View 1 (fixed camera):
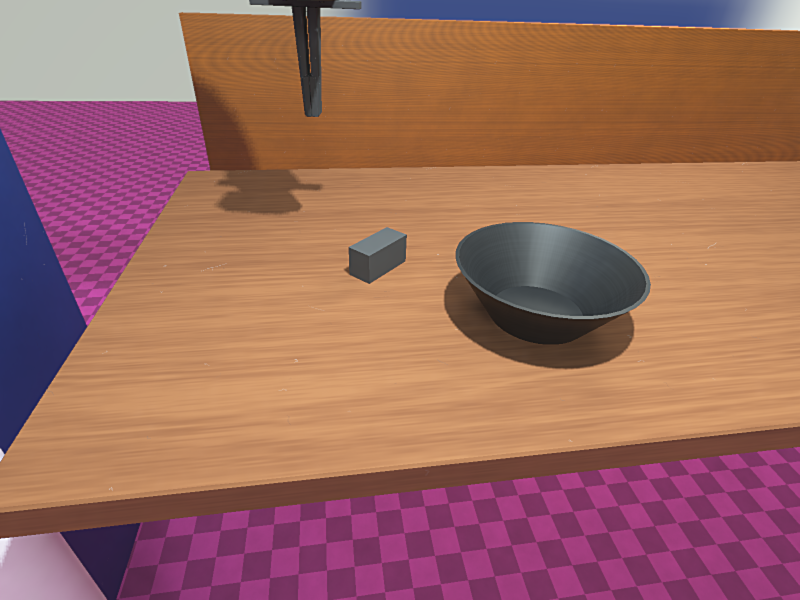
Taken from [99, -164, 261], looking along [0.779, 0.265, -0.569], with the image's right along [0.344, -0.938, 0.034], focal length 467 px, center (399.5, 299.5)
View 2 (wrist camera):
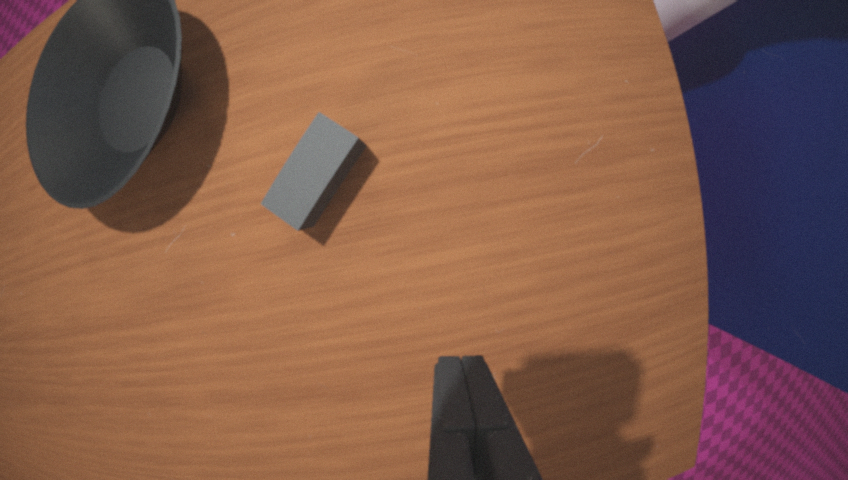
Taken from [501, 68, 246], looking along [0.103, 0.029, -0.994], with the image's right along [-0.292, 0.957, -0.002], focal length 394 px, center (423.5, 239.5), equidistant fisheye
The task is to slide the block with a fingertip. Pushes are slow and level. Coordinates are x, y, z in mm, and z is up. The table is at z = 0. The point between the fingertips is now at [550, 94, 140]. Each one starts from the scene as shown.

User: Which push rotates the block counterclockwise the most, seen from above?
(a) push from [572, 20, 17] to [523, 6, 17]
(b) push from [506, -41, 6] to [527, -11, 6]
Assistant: (b)
